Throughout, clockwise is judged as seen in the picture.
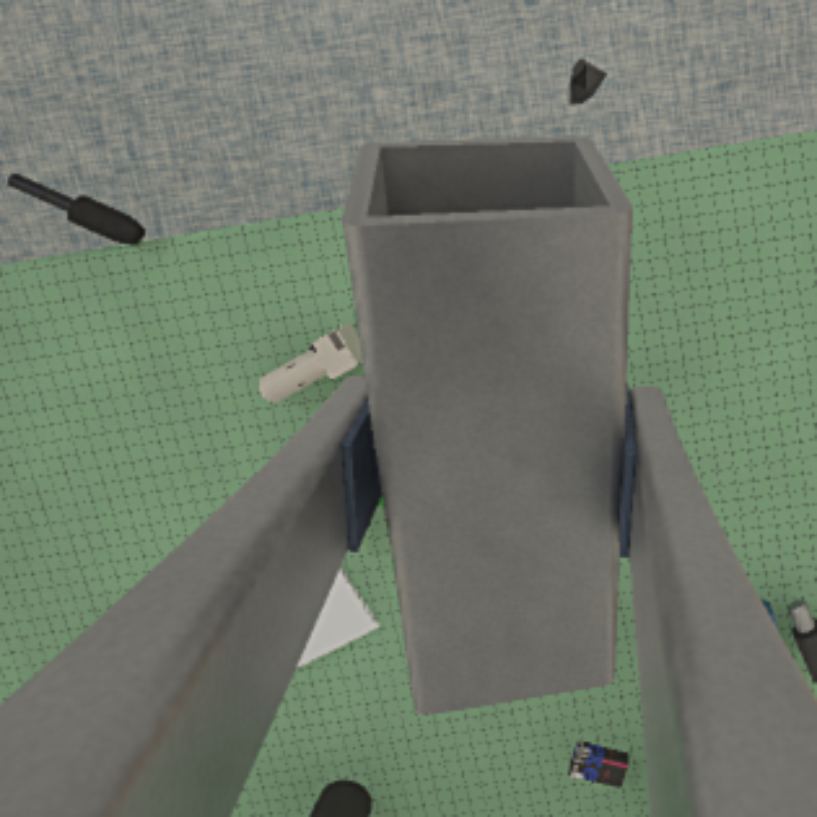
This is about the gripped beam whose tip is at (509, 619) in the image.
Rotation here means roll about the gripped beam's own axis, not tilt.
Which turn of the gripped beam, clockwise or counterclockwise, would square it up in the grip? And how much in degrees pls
9.9 degrees clockwise

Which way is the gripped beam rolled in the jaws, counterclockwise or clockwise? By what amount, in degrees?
9.9 degrees counterclockwise
